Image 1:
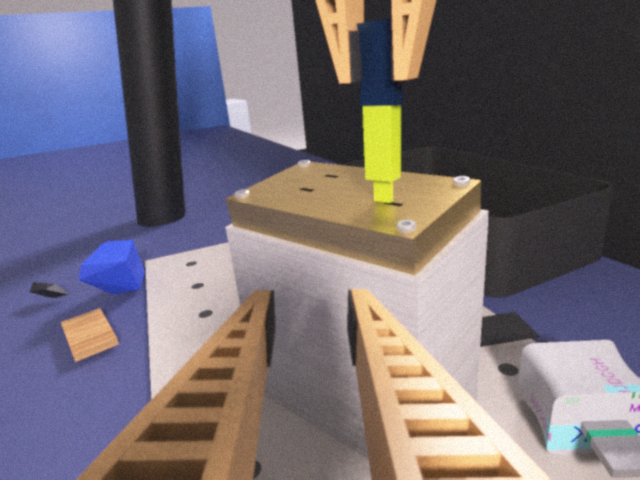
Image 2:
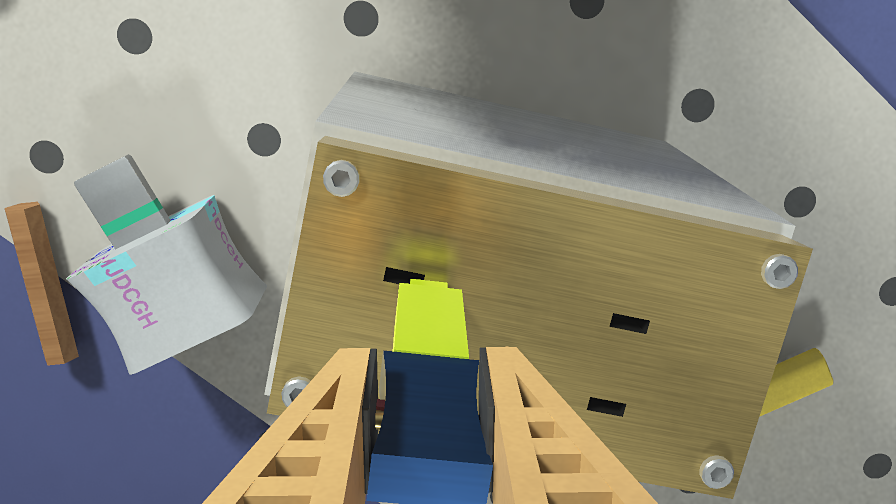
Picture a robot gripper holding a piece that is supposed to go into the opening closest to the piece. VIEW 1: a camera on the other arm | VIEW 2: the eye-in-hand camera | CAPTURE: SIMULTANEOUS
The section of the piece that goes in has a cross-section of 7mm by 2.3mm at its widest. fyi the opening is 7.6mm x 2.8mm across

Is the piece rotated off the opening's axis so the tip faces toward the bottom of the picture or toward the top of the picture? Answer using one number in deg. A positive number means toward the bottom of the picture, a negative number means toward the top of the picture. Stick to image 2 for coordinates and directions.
-6.9

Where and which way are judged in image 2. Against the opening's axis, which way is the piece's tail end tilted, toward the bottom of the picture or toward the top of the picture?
down

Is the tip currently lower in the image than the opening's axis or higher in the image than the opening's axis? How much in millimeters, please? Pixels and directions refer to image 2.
1.6 mm lower

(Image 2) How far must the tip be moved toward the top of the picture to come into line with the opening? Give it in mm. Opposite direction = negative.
1.6

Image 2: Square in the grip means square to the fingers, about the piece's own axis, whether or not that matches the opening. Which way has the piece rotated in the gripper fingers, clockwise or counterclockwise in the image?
Clockwise

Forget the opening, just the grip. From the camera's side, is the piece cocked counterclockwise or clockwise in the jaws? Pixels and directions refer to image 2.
clockwise

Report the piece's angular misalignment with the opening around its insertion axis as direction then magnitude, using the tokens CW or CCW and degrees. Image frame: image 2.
CCW 5.5

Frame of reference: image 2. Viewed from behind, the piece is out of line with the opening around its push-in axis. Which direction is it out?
Counterclockwise

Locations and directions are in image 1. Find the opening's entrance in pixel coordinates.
[393, 203]

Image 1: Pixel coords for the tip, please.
[383, 200]

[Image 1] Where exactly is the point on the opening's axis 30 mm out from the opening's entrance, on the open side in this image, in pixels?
[387, 125]

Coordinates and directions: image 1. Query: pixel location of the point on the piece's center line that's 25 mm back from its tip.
[382, 135]

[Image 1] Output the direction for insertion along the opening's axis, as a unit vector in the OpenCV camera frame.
[0.15, 0.88, 0.45]

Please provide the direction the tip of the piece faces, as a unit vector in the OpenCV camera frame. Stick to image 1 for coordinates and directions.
[0.07, 0.93, 0.37]

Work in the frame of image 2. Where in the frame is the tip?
[428, 285]

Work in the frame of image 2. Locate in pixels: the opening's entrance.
[404, 277]

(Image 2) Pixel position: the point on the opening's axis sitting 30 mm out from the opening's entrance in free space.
[403, 326]

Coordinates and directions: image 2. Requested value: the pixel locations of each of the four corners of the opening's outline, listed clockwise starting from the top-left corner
[386, 266], [425, 274], [422, 288], [383, 281]

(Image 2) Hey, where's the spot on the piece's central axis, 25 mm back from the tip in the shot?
[428, 343]

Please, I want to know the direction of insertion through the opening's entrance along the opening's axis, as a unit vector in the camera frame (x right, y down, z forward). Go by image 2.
[-0.05, -0.22, 0.97]

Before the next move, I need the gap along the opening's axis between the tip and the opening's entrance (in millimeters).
0.3

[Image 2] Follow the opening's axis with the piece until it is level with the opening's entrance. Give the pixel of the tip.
[428, 285]

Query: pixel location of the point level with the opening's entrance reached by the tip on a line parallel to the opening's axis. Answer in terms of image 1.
[383, 201]

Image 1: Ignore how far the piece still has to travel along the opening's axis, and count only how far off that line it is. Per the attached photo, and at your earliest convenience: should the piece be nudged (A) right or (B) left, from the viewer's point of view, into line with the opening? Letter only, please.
A

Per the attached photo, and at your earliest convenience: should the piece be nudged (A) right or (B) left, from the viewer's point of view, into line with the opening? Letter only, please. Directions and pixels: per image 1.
A
